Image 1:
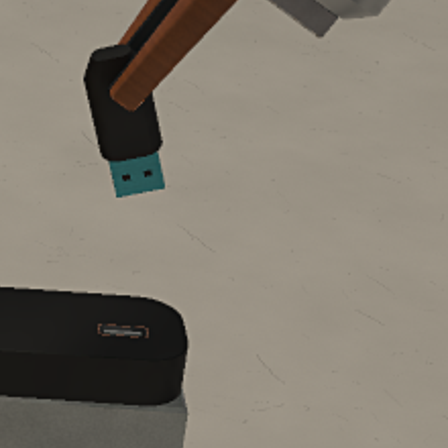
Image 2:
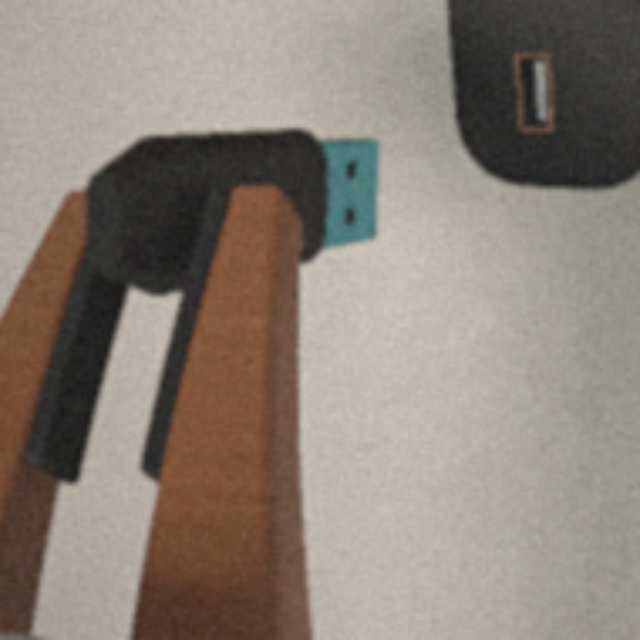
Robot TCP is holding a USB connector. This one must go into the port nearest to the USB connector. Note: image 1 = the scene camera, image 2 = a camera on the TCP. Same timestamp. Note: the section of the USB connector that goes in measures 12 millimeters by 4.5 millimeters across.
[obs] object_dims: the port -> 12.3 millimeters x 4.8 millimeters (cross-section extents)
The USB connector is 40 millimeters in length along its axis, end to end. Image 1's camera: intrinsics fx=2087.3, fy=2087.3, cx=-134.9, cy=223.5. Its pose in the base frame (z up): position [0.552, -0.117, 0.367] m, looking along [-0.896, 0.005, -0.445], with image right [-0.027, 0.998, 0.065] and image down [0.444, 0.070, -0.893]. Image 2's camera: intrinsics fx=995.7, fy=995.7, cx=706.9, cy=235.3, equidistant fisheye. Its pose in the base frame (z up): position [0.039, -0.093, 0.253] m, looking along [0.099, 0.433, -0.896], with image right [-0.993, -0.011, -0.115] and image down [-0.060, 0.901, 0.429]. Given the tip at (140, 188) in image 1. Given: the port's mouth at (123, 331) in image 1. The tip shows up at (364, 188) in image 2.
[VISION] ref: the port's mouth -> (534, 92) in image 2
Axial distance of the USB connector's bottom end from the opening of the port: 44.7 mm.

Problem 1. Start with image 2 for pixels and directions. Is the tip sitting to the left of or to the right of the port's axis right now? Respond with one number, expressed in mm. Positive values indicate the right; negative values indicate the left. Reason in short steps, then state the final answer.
Tip at (364, 188), port at (534, 92)
Gap along the axis ≈ 44.7 mm
Pushed straight in, it lands at (481, 79)
Its miss has a component of 52.3 px to the left
Scale that way ≈ 5.95 px/mm
Offset = 52.3 / 5.95 = 8.8 mm
Final answer: -8.8

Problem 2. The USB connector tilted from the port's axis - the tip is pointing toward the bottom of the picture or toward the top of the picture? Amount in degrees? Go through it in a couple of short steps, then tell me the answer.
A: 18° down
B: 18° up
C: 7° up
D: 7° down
Tip at (364, 188)
30 mm back along its center line: (184, 212)
If it were straight, that would be at (240, 310)
The difference has a component of 87.8 px toward the top of the picture
At about 9.56 px/mm, that's 87.8 / 9.56 = 9.2 mm
Its tail end leans asin(9.2 / 30) = 18° that way, so its tip points toward the bottom of the picture
Final answer: A

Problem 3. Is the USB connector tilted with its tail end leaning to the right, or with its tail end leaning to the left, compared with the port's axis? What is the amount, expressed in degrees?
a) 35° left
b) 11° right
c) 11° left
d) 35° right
c

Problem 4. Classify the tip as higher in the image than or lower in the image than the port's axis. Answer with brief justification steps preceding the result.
Tip at (364, 188), port at (534, 92)
Gap along the axis ≈ 44.7 mm
Pushed straight in, it lands at (481, 79)
Its miss has a component of 12.3 px toward the top of the picture
Scale that way ≈ 6.01 px/mm
Offset = 12.3 / 6.01 = 2.0 mm
Final answer: higher

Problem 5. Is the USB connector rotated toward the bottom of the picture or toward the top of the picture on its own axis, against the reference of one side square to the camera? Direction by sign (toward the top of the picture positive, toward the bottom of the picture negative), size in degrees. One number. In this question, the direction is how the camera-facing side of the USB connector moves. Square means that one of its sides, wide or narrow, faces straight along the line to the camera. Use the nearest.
-11
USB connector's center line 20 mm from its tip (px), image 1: (126, 122)
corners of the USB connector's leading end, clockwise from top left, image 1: (115, 187), (163, 178), (165, 189), (116, 198)
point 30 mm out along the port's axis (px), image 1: (137, 226)
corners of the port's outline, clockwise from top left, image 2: (518, 55), (547, 55), (550, 129), (522, 128)
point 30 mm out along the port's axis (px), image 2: (472, 161)
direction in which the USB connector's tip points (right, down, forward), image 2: [0.29, -0.12, 0.95]
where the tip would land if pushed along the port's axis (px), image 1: (118, 347)

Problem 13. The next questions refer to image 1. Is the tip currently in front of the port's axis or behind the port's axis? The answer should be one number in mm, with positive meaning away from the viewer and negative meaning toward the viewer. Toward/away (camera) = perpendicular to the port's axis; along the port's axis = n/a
-9.0

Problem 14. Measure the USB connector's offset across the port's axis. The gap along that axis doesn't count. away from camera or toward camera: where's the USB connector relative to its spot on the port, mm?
toward camera, 9.0 mm
